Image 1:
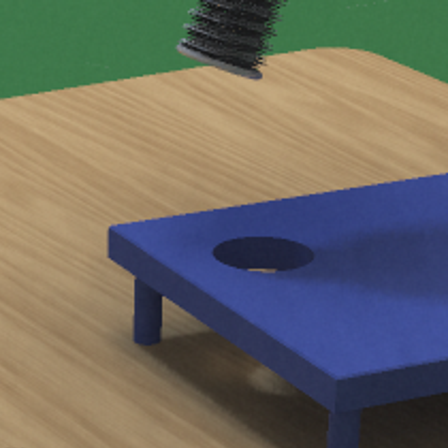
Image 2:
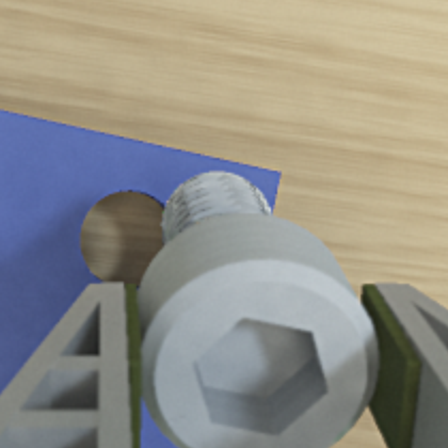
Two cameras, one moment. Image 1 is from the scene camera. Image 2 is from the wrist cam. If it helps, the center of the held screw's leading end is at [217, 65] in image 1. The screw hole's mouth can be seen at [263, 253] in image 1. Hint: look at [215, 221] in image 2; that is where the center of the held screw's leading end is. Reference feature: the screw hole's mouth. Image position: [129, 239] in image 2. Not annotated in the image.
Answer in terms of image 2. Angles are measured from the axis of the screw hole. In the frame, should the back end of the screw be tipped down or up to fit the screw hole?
up
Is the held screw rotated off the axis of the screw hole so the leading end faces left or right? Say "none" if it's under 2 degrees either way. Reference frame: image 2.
Right
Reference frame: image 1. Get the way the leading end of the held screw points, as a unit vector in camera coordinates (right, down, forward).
[-0.32, 0.91, 0.27]
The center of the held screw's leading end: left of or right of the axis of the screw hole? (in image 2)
Right
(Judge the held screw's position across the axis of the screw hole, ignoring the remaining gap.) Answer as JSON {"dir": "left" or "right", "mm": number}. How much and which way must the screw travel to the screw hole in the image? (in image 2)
{"dir": "left", "mm": 9.8}
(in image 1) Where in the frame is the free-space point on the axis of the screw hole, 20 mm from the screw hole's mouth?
[269, 141]
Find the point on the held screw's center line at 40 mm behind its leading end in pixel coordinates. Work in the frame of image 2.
[255, 357]
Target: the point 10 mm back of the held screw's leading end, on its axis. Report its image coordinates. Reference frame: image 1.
[238, 8]
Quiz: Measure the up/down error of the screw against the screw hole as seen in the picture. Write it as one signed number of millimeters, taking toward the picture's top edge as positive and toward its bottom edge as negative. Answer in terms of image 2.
+3.4 mm
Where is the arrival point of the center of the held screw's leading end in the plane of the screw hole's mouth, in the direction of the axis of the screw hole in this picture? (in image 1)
[210, 242]
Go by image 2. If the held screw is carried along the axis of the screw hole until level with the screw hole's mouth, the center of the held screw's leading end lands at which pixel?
[185, 220]
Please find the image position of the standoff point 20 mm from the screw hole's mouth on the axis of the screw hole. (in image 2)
[140, 242]
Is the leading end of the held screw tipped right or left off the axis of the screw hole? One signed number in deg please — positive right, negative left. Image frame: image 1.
-17
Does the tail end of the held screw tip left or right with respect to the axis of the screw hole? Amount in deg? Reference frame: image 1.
Right, 17 degrees
